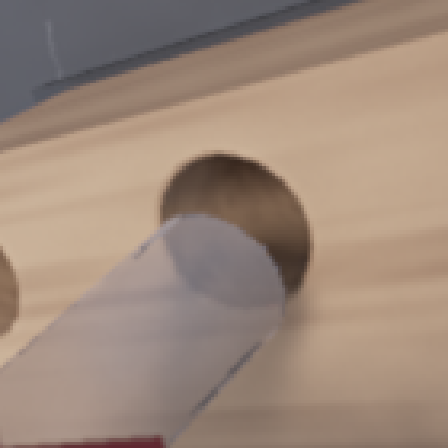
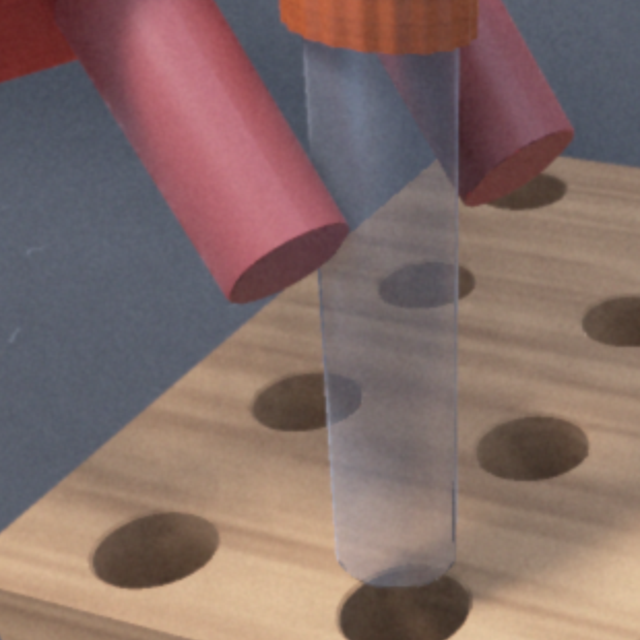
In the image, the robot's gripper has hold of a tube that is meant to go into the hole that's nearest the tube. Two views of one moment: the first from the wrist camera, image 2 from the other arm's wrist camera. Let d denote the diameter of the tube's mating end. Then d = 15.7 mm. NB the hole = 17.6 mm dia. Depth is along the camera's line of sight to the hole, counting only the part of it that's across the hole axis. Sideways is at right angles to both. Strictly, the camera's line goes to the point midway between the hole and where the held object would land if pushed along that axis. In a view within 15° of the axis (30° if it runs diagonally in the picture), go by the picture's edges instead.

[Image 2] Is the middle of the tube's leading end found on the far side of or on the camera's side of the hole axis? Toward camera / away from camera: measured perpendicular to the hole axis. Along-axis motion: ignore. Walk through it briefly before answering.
Image 2: tip at [396, 558], hole at [404, 608]
Image 1: tip at [219, 276], hole at [230, 233]
Let g be the gap along the axis, d the offset away from image 2's camera, and s the offset to the right in image 2
s ≈ 0.5 mm
In image 2 it looks 6.7 mm out along the axis: 0.77 g + 0.64 d = 6.7
In image 1 it looks 2.9 mm across the axis (down is positive): 0.97 d + 0.25 s = 2.9
Solving: g = 6.3 mm, d = 2.9 mm
So: far side
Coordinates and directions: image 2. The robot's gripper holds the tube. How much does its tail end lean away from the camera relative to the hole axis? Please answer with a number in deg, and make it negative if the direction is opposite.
+2
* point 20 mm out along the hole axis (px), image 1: [131, 307]
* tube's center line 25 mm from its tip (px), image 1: [78, 414]
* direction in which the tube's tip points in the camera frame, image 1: [0.66, -0.49, 0.57]
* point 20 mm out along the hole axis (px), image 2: [376, 487]
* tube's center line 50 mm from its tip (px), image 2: [385, 182]
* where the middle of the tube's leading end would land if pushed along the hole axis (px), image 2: [405, 594]
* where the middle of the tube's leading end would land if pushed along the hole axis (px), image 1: [248, 254]
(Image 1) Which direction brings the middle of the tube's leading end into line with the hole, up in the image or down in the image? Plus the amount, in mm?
up, 2.9 mm
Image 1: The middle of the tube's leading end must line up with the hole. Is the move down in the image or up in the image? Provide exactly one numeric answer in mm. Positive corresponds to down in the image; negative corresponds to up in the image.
-2.9
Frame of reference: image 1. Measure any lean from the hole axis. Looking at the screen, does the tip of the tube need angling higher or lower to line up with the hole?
Lower
